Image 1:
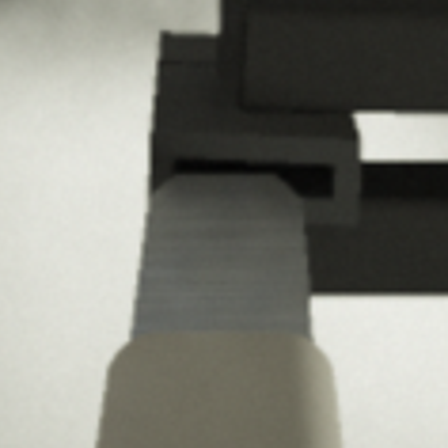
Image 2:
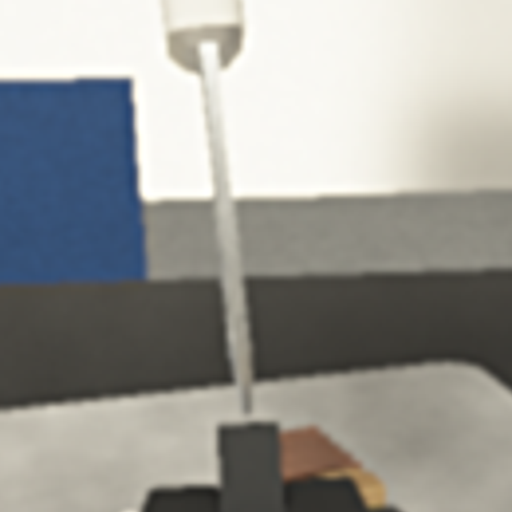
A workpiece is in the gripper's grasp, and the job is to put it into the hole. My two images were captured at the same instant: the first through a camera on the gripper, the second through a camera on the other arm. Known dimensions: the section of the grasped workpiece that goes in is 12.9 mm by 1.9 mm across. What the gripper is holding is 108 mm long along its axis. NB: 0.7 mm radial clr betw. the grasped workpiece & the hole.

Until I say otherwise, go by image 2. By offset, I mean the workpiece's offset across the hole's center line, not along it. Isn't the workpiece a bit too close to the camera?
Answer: No
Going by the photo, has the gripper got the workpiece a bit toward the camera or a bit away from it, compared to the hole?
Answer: A bit away from the camera, 2.6 mm.
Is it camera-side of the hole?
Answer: No.
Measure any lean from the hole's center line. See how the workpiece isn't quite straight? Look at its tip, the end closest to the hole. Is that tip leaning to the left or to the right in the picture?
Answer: Right
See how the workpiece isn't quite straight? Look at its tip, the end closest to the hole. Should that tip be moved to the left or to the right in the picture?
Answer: Left
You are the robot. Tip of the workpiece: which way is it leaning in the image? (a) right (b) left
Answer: a
